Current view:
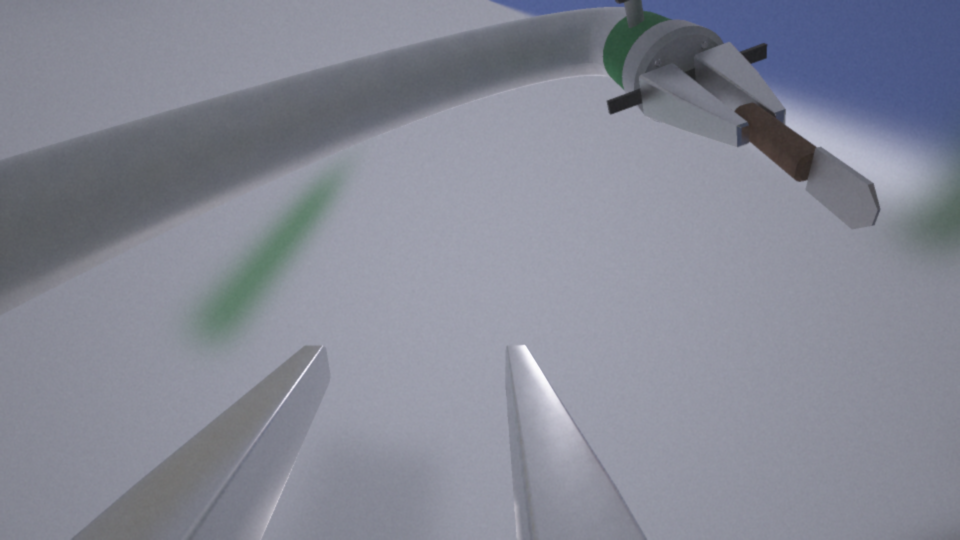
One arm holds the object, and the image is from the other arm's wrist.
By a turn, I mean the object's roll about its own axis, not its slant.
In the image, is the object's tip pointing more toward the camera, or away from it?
toward

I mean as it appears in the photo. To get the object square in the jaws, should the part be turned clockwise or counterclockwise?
counterclockwise

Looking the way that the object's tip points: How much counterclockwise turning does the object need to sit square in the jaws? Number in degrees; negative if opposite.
-5
